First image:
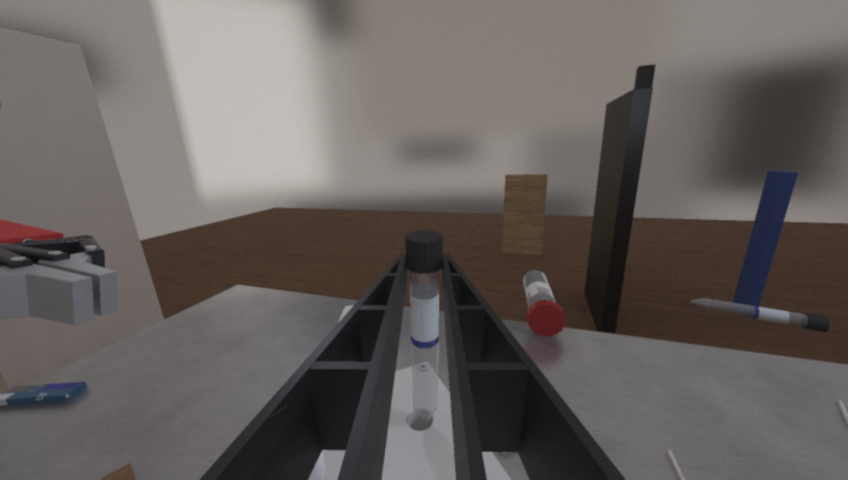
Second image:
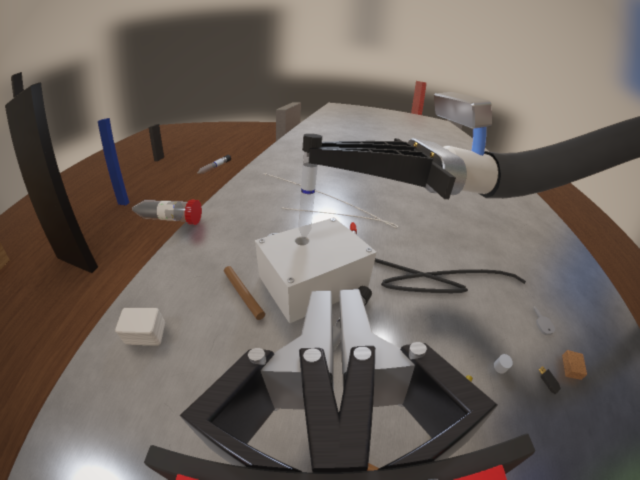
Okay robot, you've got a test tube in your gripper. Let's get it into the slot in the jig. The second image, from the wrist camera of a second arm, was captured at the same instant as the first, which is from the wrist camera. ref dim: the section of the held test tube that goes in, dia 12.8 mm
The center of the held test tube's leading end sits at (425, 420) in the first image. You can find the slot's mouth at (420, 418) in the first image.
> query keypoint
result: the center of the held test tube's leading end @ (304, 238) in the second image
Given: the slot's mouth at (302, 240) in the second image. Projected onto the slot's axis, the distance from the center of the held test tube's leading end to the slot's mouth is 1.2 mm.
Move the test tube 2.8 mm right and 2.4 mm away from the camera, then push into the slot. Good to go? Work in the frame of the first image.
No. That move goes the wrong way. Tilt the test tube's tail end 3° away from the camera, pivoting on its tip. Move the test tube 2.8 mm left and 2.4 mm away from the camera. Then push it straight in.
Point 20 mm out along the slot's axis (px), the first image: (418, 387)
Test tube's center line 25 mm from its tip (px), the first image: (425, 382)
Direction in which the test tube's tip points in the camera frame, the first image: [0.01, 0.94, 0.33]
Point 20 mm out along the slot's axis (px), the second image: (302, 223)
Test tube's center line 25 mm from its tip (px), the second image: (305, 216)
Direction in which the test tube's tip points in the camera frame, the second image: [-0.10, 0.82, 0.56]
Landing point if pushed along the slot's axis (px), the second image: (303, 239)
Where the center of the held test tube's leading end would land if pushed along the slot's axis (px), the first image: (425, 422)
